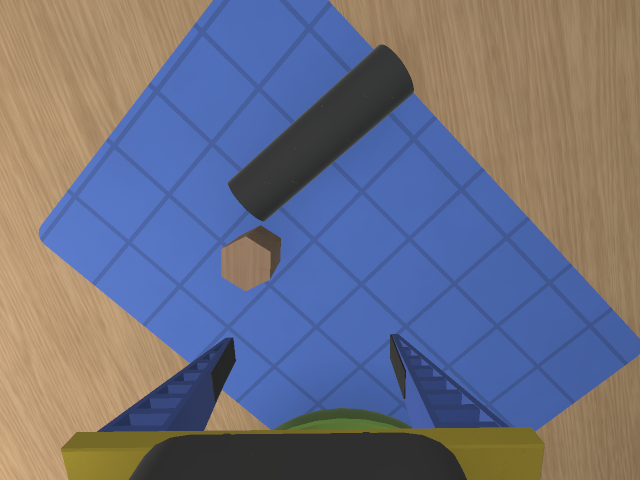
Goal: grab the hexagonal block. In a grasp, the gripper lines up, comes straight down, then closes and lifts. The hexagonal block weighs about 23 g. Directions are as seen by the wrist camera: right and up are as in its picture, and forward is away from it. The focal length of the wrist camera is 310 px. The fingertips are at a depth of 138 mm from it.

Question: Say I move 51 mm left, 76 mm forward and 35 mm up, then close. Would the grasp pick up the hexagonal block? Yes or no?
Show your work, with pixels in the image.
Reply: Open fingertips: (190, 260) and (289, 257)
Their height above the table: 28 mm
Way in: clear.
The fingers overlap it by 16 mm from their tips.
Width at the pads: 31 mm
Once gripped, the pads press on it head-on.
Weight: about 23 g
Center of mass: (253, 255), 1 mm horizontally from the middle of where it's gripped
The pads can hold that.
Answer: Yes
